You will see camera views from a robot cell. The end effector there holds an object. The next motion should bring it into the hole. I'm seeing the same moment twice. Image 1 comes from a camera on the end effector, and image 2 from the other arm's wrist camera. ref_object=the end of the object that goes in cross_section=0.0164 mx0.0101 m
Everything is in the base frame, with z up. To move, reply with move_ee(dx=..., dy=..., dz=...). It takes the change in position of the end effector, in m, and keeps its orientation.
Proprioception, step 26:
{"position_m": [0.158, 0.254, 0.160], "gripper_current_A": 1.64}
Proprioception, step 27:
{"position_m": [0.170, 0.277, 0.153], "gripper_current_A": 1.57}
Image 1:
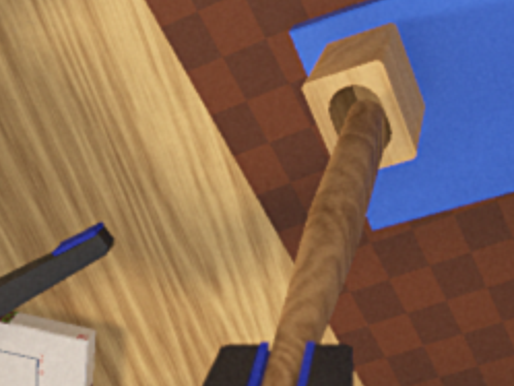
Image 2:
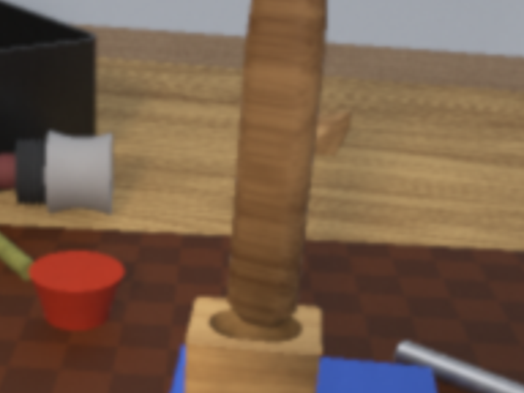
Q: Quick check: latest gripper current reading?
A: 1.57 A
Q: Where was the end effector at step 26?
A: [0.158, 0.254, 0.160]
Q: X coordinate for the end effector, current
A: 0.170
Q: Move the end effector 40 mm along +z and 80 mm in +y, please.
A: move_ee(dx=0.000, dy=0.080, dz=0.040)
